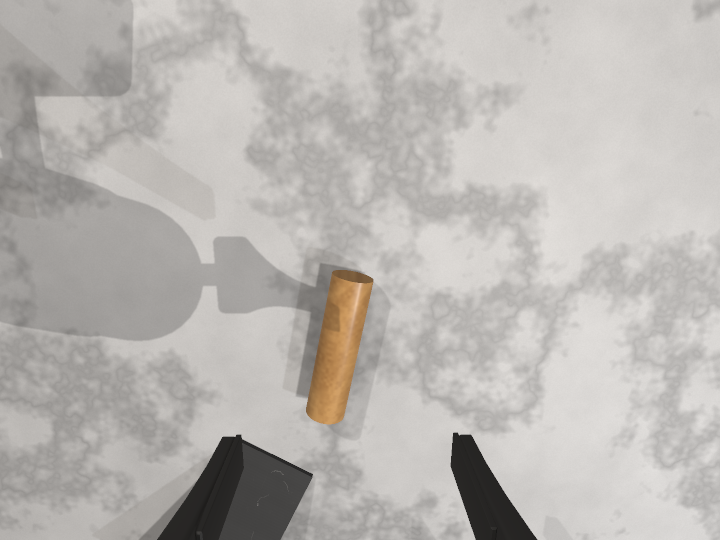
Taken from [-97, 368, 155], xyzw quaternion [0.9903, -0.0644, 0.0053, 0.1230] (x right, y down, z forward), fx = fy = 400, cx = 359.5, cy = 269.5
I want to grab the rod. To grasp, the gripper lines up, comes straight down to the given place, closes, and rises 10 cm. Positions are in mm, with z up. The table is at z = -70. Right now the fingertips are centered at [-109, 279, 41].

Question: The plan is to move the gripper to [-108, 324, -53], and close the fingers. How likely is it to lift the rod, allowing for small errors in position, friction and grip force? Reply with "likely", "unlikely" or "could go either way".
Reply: unlikely
